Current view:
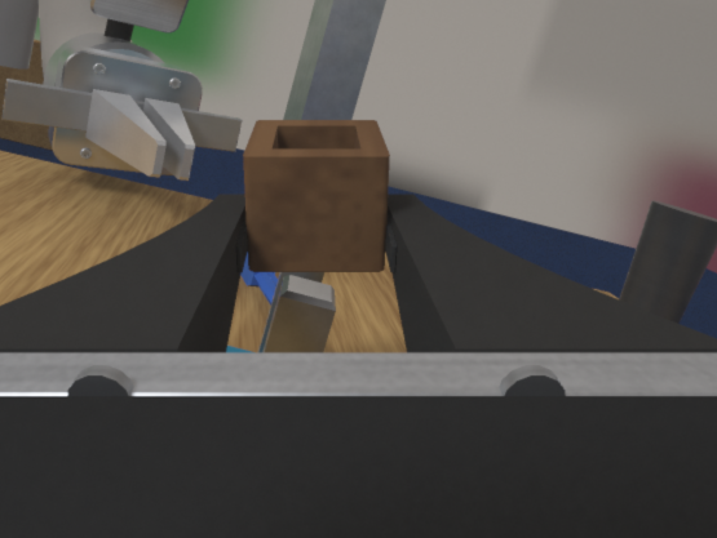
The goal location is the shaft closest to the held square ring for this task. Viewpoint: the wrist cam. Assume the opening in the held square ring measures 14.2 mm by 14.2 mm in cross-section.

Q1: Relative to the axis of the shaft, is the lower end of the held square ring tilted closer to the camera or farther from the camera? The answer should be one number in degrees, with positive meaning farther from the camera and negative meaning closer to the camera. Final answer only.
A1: 11
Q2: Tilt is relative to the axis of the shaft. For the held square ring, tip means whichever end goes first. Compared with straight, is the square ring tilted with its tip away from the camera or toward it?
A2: It's tilted with its tip away from the camera.
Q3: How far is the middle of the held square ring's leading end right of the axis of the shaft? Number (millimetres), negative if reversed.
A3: -1
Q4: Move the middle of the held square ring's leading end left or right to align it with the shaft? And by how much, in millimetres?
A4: right, 1 mm
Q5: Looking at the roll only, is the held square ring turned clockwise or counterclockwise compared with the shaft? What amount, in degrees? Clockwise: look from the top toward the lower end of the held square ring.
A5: counterclockwise, 2 deg
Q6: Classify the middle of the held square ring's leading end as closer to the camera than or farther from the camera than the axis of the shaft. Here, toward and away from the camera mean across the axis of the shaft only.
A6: farther
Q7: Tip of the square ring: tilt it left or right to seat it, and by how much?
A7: Left by 14°
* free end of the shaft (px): [310, 287]
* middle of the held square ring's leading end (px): [316, 242]
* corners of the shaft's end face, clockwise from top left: [289, 274], [330, 285], [331, 302], [287, 290]
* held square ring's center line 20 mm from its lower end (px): [316, 137]
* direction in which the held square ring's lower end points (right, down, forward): [0.00, 0.94, 0.35]
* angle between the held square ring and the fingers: 90 deg
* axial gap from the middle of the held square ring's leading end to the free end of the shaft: 7 mm
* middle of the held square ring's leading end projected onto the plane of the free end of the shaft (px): [305, 279]
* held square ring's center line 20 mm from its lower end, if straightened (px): [346, 137]
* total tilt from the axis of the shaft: 18 deg
